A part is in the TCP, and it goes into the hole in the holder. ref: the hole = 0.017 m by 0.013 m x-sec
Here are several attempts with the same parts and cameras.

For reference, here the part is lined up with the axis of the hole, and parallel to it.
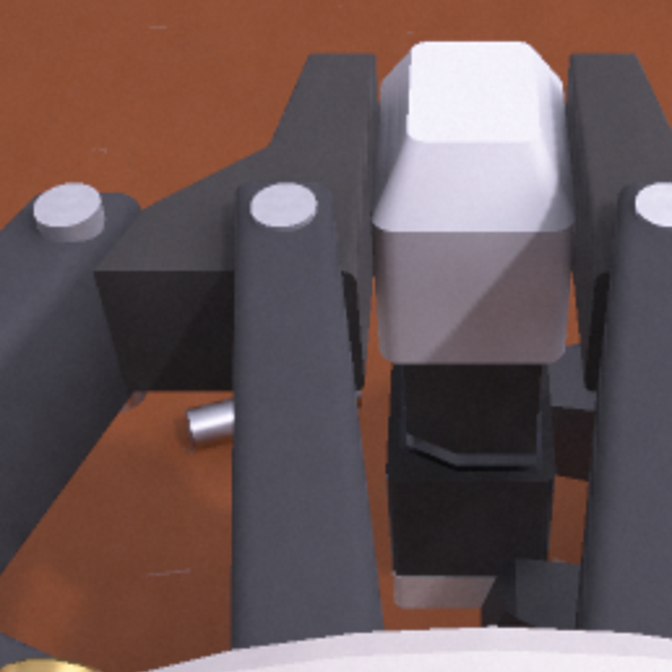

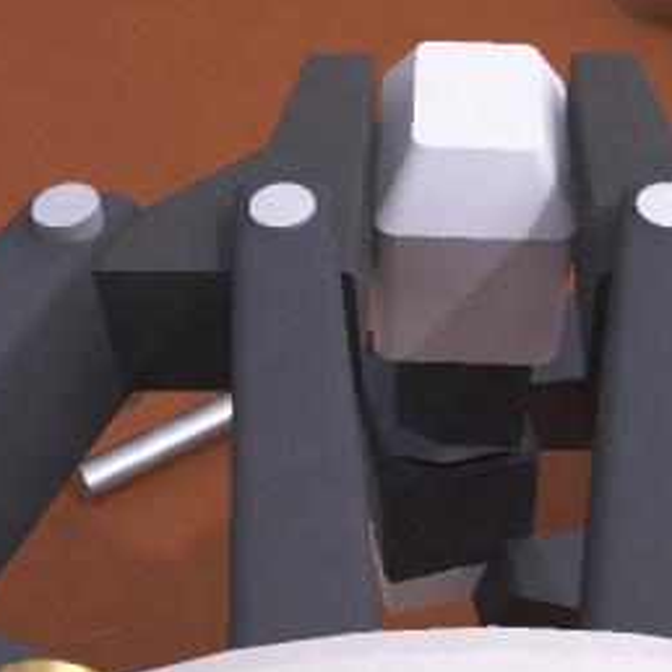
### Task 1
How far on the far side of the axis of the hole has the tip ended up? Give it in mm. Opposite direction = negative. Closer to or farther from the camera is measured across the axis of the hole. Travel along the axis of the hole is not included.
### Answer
1
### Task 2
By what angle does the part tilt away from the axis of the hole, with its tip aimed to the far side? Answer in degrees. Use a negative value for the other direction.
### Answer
1.3
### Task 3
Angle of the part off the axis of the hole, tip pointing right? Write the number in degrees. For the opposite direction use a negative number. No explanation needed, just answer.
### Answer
-2.3
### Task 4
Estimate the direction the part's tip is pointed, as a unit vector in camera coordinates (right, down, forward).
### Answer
[-0.04, 0.73, 0.68]
